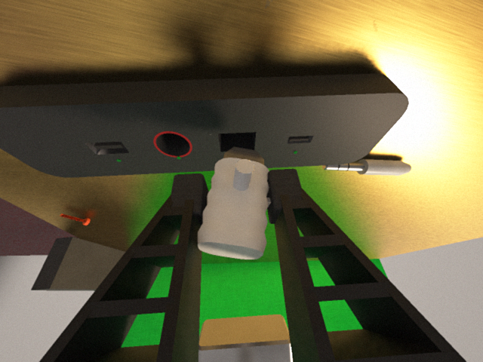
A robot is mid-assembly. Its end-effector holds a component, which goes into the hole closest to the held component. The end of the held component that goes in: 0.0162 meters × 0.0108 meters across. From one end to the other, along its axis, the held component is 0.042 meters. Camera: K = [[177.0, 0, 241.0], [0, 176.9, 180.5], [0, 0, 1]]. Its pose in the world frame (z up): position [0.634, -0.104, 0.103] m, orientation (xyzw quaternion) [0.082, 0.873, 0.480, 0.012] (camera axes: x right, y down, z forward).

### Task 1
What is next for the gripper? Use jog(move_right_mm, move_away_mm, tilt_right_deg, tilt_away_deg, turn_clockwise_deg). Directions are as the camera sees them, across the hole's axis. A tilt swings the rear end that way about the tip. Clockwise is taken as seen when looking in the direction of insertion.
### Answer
jog(-2.9, 3.9, 10, 1, -7)
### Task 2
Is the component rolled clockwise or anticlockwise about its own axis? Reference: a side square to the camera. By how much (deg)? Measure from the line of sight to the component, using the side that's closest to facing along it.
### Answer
1.9° clockwise
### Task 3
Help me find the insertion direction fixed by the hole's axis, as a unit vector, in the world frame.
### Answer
[0.00, 0.00, -1.00]
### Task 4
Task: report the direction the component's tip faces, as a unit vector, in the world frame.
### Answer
[-0.17, 0.04, -0.98]
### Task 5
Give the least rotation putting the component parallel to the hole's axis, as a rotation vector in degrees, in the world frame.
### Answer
[-2, -10, 0]
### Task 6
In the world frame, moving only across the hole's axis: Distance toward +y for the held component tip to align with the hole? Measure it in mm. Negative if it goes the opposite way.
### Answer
3.5
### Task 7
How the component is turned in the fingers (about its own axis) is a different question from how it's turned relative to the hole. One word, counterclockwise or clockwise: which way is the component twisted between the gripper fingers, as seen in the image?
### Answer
clockwise
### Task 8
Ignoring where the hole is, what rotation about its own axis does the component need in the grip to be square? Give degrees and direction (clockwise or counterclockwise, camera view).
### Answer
7.1° counterclockwise
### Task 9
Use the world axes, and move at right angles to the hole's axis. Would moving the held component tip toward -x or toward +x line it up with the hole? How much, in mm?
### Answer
3.3 mm +x
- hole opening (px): [237, 142]
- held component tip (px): [244, 153]
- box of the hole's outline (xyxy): [217, 132, 256, 151]
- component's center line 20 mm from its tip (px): [238, 192]
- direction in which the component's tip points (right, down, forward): [0.12, -0.83, 0.55]
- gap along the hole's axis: 11.2 mm
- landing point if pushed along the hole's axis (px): [242, 136]
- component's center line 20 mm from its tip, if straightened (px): [247, 193]
